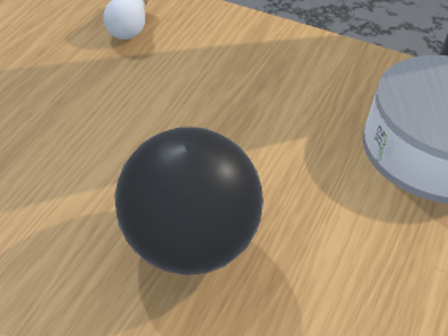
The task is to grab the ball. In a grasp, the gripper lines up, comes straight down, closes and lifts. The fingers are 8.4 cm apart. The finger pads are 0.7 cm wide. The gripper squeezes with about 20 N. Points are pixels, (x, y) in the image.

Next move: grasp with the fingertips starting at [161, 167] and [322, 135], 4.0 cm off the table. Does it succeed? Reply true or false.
false
